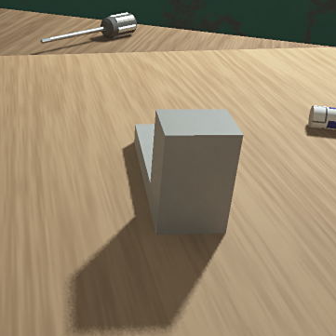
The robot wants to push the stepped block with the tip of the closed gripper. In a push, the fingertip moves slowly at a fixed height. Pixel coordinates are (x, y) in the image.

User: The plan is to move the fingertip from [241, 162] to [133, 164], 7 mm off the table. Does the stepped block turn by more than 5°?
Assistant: Yes
